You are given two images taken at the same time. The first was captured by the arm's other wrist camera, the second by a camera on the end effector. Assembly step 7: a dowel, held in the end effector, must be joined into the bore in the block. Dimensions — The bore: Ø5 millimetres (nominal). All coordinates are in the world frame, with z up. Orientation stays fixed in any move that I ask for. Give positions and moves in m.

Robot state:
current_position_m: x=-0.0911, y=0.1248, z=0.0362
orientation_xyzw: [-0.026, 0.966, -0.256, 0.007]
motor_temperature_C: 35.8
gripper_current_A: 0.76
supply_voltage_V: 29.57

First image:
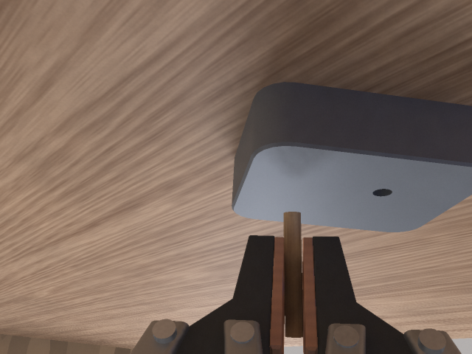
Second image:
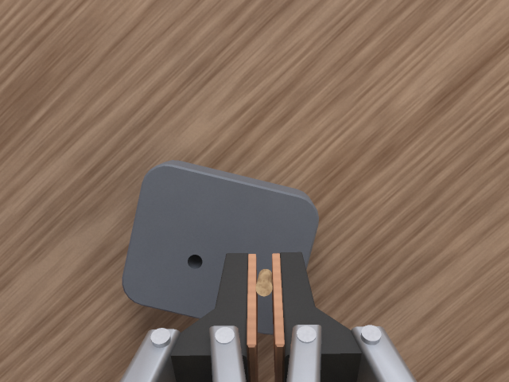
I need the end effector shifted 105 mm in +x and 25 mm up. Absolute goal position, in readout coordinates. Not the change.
x=0.0139, y=0.1248, z=0.0612

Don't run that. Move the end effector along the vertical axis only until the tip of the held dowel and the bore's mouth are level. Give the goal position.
x=-0.0911, y=0.1248, z=0.0292
